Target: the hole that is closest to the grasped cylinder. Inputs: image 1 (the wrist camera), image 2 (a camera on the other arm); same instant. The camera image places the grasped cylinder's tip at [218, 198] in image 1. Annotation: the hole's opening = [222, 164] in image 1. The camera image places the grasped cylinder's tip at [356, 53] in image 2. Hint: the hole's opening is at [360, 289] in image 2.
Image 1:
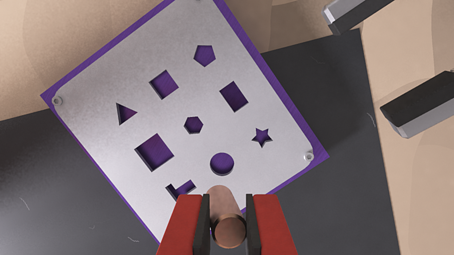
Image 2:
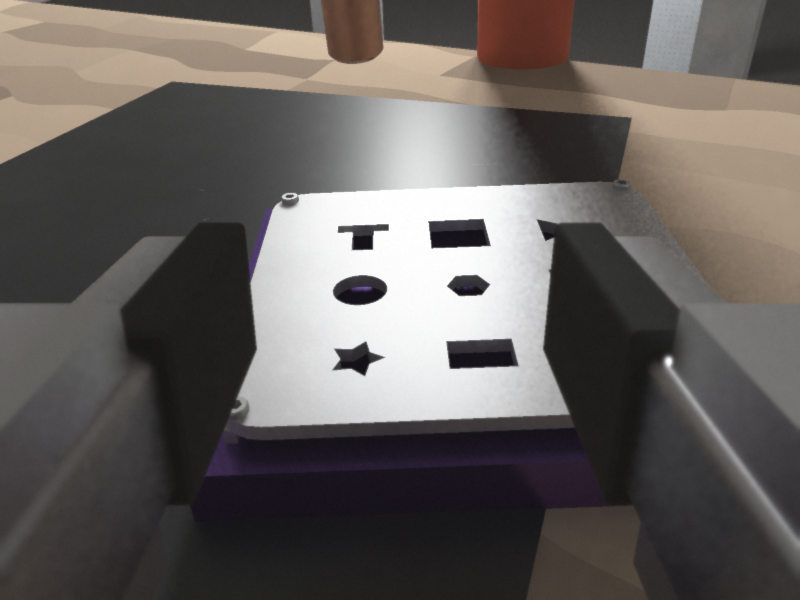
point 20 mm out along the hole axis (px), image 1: [221, 174]
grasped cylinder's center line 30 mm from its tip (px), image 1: [227, 225]
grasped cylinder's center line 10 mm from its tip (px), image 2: [351, 9]
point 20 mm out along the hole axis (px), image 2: [355, 228]
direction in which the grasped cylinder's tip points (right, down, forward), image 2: [0.06, 0.73, 0.68]
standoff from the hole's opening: 66.6 mm
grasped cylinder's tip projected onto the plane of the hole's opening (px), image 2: [373, 294]
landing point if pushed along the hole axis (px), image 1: [221, 157]
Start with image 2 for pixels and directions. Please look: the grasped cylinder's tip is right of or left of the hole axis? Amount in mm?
right, 3.6 mm
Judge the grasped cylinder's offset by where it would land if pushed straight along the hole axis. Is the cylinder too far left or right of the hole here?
right
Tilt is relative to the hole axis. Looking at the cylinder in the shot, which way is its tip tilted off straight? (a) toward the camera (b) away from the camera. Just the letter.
b
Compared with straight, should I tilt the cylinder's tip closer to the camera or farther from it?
Closer to the camera.
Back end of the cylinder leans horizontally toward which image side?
Left
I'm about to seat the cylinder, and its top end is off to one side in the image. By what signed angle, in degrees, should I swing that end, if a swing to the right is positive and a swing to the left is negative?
2°
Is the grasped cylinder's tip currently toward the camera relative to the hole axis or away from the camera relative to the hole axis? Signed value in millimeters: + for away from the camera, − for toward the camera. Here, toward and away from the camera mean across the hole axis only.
-2.8
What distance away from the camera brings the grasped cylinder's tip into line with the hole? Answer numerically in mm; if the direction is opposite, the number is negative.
2.8
